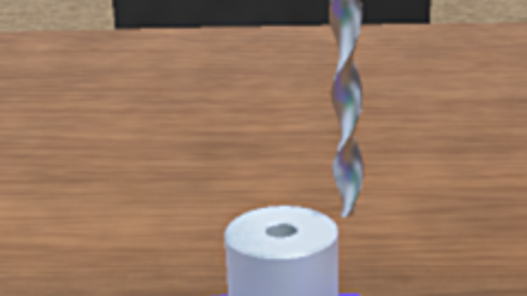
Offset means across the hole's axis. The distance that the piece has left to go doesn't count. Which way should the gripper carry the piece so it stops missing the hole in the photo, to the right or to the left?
It should carry it to the left.
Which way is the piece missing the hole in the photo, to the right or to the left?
It's missing it to the right.
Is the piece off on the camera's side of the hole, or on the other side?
the other side
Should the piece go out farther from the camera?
No
